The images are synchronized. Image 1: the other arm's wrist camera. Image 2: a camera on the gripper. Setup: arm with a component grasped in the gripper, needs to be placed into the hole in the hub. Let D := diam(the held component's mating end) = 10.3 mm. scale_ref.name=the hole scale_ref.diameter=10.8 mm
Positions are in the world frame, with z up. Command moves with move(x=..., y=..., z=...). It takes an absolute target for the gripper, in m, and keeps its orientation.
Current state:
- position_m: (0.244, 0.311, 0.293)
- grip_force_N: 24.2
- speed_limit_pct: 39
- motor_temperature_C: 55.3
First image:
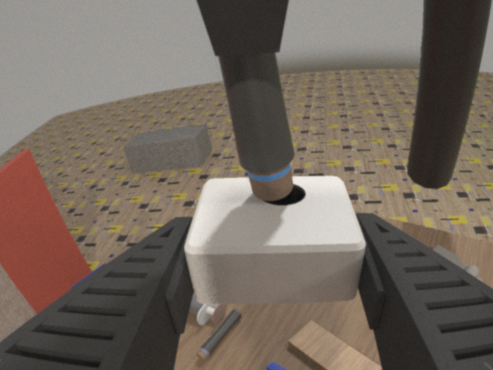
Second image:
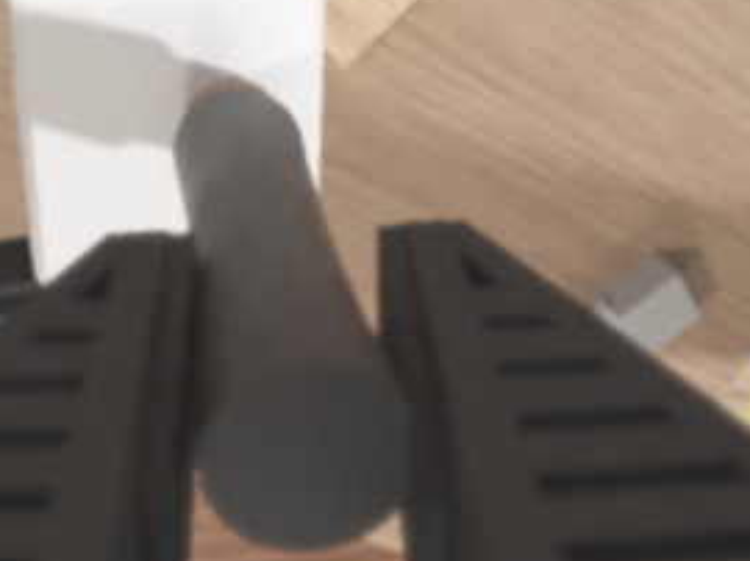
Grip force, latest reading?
24.2 N
